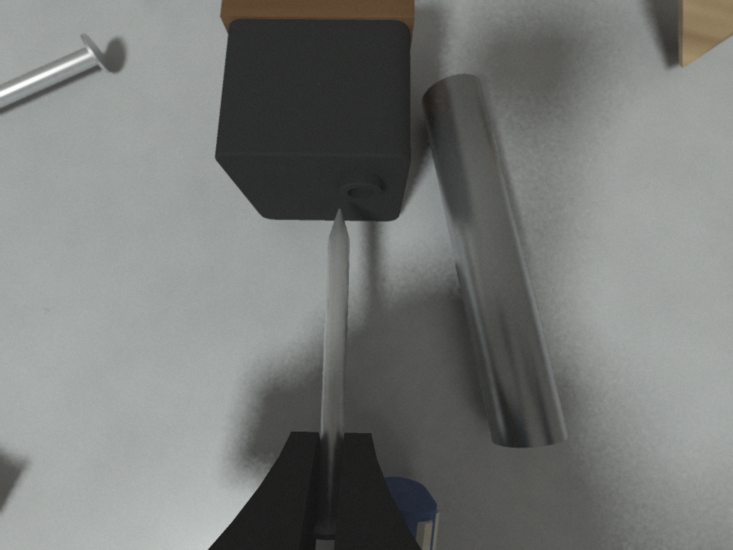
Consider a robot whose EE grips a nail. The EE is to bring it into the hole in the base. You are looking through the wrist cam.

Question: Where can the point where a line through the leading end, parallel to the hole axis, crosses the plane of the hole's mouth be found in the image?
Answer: [340, 205]
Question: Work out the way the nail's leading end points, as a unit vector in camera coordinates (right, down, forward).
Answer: [0.01, -0.97, 0.25]
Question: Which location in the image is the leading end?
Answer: [339, 209]
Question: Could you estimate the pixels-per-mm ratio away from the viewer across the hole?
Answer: 1.7
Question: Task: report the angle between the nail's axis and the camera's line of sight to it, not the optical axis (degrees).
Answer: 66
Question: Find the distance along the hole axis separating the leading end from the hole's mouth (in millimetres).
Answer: 1.2
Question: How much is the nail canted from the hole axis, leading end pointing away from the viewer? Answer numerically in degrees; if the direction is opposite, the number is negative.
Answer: +3
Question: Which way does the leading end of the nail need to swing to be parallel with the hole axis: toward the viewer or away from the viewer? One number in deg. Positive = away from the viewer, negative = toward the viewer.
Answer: -3
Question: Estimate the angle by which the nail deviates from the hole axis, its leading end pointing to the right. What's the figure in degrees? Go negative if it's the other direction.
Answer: 0
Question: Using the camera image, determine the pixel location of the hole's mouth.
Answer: [360, 193]
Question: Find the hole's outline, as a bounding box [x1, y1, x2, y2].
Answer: [347, 187, 373, 198]
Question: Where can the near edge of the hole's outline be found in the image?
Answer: [361, 187]
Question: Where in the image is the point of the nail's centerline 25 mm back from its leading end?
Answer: [336, 303]
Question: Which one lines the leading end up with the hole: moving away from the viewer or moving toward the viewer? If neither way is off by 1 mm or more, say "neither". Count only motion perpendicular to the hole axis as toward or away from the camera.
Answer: toward
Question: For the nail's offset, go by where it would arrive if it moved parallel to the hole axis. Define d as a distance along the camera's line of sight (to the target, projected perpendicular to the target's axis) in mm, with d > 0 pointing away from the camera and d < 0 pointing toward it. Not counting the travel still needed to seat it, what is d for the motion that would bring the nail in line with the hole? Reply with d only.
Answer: -8.1
